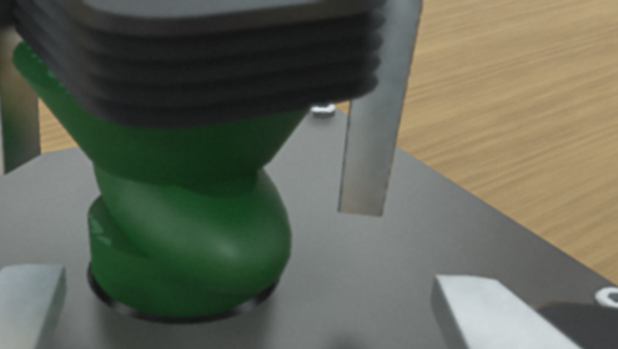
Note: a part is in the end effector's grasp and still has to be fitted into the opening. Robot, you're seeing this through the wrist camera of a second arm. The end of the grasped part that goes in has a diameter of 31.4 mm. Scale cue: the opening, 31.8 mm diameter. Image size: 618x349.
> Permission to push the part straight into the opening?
Yes. It's lined up and straight, so guide it straight in.
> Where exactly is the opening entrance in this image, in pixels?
(184, 268)
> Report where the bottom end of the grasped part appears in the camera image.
(183, 267)
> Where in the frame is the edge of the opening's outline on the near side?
(185, 321)
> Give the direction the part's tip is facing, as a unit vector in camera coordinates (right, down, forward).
[0.00, 0.83, 0.56]
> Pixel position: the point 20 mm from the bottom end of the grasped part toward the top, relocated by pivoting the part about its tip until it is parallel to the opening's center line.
(181, 159)
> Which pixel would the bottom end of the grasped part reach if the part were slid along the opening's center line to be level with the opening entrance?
(183, 268)
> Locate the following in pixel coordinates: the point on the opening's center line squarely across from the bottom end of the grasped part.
(184, 266)
